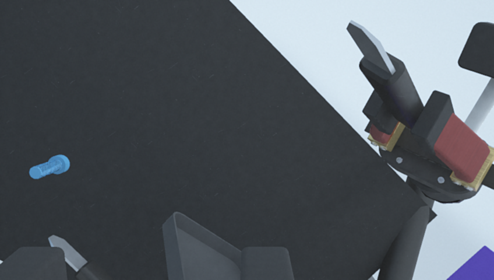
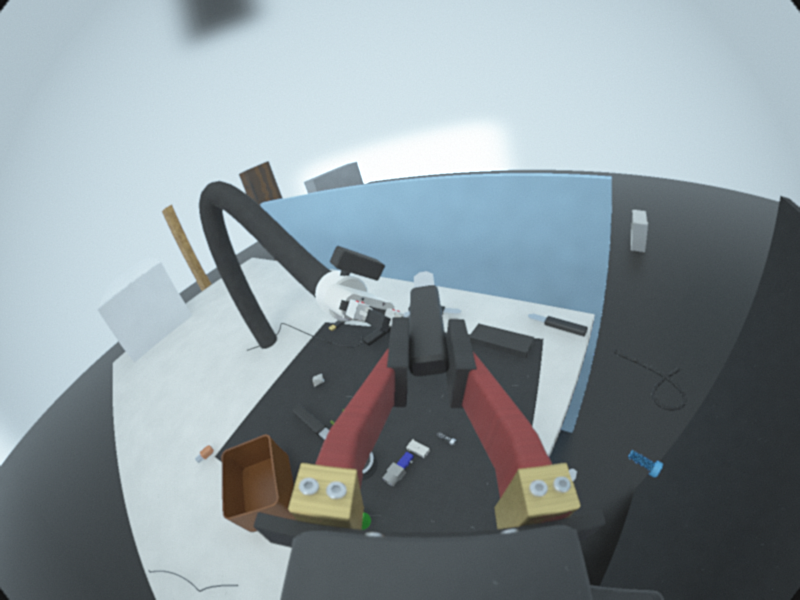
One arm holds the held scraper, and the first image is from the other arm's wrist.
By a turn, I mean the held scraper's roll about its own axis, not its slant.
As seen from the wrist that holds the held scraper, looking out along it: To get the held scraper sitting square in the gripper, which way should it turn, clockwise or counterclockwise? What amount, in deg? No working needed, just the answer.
12° clockwise
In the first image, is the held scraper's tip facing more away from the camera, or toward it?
Toward
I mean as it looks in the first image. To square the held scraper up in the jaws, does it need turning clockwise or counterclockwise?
Counterclockwise
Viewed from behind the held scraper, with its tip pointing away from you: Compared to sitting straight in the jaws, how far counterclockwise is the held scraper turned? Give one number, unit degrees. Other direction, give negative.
12
